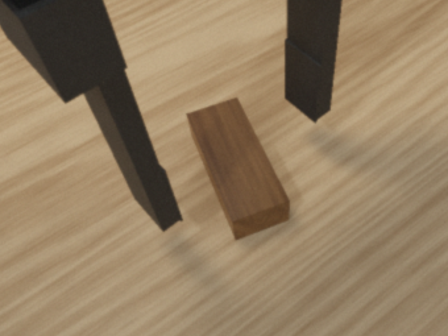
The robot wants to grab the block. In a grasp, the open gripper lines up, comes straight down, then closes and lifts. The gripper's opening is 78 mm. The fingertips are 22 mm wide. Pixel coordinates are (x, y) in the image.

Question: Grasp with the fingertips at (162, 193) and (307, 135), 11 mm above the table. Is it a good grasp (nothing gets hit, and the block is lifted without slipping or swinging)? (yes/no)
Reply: yes
